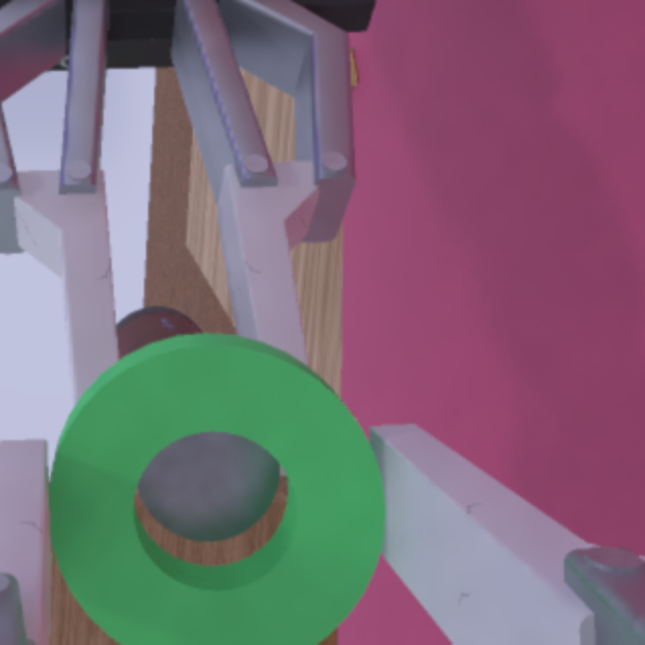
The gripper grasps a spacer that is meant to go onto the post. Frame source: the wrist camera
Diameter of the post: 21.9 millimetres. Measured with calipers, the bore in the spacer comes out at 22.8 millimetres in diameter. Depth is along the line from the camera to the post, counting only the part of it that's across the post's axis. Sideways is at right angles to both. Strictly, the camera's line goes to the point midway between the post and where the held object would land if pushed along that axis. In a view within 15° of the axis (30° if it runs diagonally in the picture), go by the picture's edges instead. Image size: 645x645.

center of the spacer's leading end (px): (209, 490)
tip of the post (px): (207, 468)
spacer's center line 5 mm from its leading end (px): (213, 505)
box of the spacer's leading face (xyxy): [51, 333, 370, 644]
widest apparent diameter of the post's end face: 146 px
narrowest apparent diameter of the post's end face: 144 px
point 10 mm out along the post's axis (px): (219, 493)
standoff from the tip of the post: 2.4 mm
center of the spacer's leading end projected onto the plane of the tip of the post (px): (207, 484)
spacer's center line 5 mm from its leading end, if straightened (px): (215, 503)

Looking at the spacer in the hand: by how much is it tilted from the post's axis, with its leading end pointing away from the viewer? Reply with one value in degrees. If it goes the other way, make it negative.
-1

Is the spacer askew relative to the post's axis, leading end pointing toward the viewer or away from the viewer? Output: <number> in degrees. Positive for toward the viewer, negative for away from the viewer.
1

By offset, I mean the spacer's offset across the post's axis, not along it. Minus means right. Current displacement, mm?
1.0 mm

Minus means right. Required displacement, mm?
-1.0 mm

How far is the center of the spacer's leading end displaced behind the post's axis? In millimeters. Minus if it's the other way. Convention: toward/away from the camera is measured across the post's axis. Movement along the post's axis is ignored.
2.1

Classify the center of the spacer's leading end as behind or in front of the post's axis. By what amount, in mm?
behind, 2.1 mm
